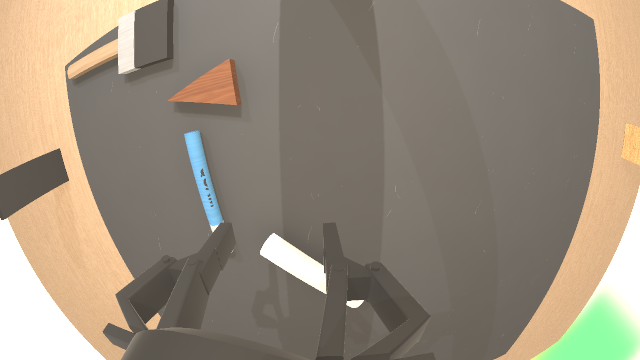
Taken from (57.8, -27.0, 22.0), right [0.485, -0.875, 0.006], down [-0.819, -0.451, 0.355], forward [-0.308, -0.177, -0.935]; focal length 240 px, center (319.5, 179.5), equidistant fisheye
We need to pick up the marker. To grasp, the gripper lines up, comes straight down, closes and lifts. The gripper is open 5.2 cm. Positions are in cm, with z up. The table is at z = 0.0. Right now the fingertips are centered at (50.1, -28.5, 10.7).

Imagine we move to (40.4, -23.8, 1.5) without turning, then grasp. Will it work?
No.

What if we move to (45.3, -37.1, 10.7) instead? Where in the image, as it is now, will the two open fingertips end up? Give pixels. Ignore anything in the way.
(322, 321) and (388, 317)

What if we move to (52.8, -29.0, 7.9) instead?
(268, 181) and (349, 179)

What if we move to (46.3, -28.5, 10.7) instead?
(218, 271) and (294, 275)

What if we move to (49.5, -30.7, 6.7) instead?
(274, 221) and (344, 220)
